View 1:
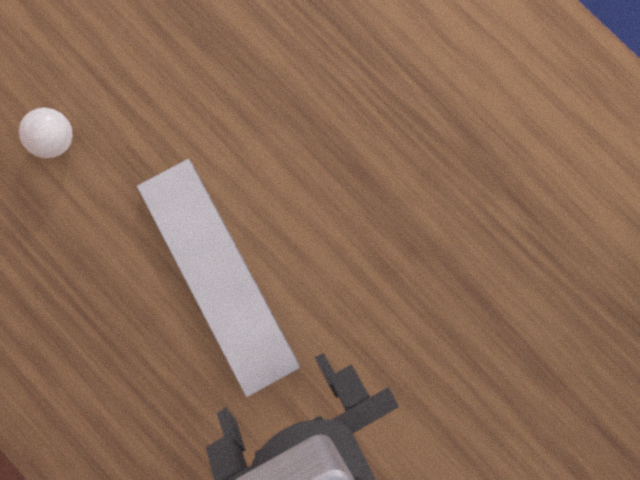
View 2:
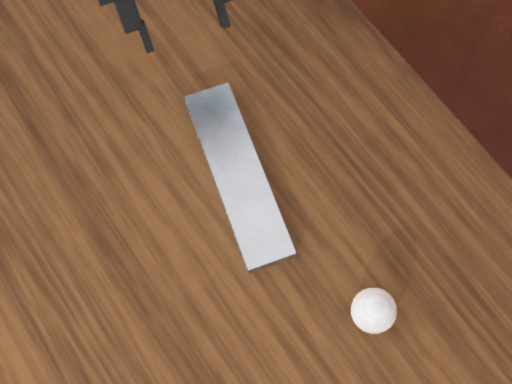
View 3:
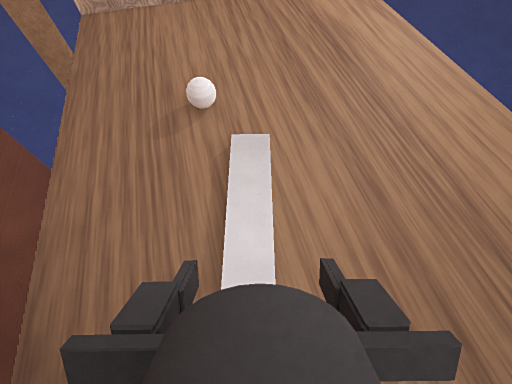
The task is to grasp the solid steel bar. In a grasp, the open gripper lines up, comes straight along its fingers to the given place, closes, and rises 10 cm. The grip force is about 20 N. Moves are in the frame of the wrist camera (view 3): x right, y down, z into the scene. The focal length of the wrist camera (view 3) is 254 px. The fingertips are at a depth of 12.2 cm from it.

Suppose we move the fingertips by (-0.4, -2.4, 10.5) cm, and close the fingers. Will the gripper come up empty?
Yes.

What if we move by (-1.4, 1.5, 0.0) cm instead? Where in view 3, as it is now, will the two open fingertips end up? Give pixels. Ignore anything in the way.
(170, 304) and (291, 303)

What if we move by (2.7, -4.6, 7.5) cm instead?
(254, 183) and (329, 181)
